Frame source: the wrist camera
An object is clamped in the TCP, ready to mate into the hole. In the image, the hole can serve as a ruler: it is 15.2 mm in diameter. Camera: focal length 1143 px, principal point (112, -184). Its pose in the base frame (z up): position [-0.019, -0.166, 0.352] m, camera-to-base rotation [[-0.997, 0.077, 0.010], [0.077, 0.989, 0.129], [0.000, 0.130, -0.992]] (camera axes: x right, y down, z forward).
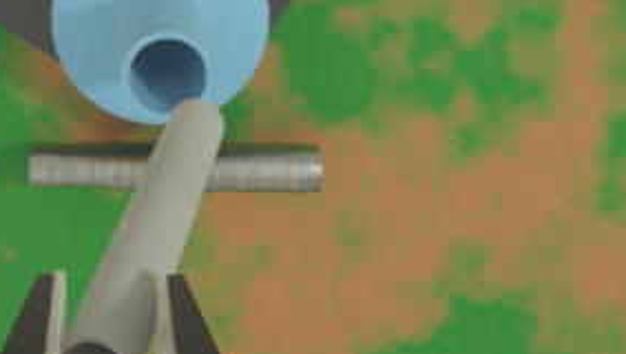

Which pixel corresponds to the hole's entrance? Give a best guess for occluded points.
(167, 76)
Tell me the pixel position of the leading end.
(196, 125)
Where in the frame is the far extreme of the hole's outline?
(173, 113)
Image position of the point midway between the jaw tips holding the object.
(110, 314)
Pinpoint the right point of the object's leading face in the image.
(223, 123)
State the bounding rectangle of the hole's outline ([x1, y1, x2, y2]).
[128, 38, 207, 114]
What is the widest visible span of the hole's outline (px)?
79 px
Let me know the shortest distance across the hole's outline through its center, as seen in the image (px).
75 px
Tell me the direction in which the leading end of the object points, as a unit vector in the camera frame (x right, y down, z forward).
[0.23, -0.14, 0.96]
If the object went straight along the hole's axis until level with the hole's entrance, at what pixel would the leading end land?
(190, 90)
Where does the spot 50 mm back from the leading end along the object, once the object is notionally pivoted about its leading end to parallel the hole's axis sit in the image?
(223, 272)
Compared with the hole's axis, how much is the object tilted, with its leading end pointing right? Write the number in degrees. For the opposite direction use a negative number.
+14
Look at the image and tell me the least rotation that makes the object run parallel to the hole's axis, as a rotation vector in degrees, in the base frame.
[0, -14, 0]
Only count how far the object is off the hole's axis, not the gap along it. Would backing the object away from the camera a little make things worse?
Yes
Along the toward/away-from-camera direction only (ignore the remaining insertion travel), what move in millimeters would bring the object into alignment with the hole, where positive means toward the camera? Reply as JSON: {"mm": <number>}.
{"mm": 3.4}
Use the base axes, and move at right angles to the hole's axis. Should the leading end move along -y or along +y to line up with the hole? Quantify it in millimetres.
-y, 3.0 mm
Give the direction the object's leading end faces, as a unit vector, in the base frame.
[-0.24, 0.00, -0.97]
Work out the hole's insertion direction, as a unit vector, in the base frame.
[0.00, 0.00, -1.00]
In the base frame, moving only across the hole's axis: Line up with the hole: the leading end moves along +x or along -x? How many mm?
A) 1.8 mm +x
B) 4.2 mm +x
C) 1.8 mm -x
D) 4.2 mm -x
B
